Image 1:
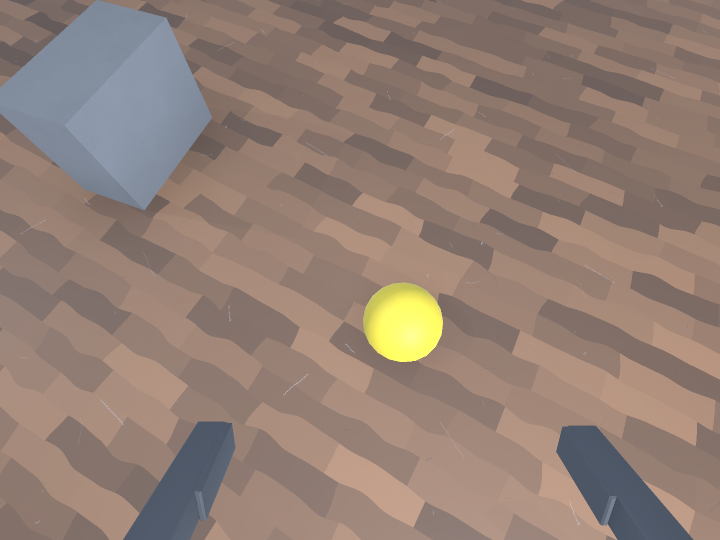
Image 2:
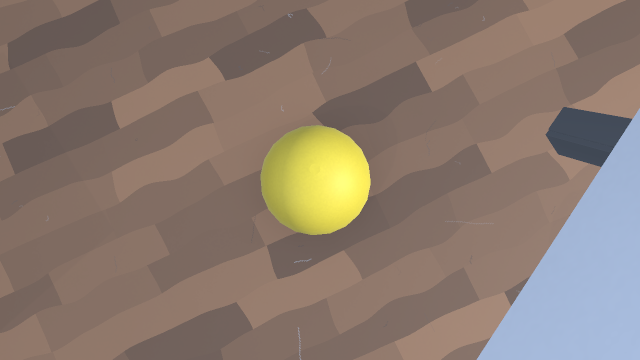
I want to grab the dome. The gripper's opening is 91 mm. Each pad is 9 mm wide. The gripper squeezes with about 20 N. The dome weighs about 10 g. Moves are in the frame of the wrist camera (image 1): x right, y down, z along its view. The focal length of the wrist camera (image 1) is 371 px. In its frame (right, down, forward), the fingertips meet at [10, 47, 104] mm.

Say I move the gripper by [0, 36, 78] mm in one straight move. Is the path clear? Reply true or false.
false

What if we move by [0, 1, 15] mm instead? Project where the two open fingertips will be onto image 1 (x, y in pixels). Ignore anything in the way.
[249, 417] and [533, 420]

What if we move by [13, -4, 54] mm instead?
[307, 368] and [521, 370]

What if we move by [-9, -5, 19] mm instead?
[225, 395] and [498, 398]

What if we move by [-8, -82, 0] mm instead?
[207, 144] and [531, 146]
